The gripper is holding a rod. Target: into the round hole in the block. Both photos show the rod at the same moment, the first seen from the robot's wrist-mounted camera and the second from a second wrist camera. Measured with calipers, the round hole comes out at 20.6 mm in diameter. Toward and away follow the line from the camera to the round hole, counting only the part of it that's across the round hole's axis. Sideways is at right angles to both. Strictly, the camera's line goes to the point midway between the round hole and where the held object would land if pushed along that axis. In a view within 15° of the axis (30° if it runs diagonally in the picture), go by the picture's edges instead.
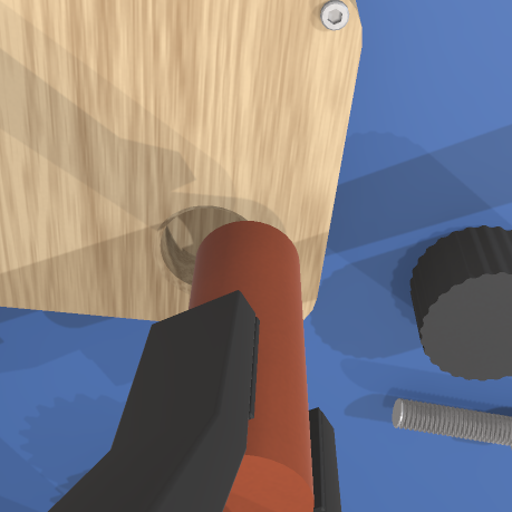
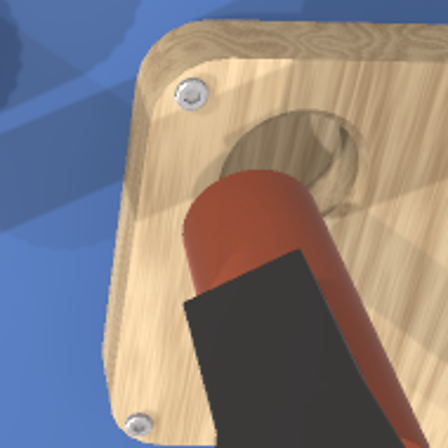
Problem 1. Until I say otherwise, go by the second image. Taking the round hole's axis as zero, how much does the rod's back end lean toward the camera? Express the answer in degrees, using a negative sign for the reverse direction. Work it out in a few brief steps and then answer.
If it were straight, the rod would be seen about 34° from end-on
It's seen about 35° from end-on
Its back end leans 35 - 34 = 1° away from the camera, so its tip points toward the camera
Answer: -1
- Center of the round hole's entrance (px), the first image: [208, 254]
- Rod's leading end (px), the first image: [247, 265]
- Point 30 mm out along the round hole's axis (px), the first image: [192, 352]
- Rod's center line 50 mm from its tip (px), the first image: [239, 469]
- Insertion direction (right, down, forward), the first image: [0.01, -0.59, 0.81]
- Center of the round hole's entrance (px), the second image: [294, 178]
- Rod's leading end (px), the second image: [249, 227]
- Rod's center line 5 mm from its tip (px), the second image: [256, 245]
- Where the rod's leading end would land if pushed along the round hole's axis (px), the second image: [238, 200]
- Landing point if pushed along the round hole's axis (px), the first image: [249, 241]
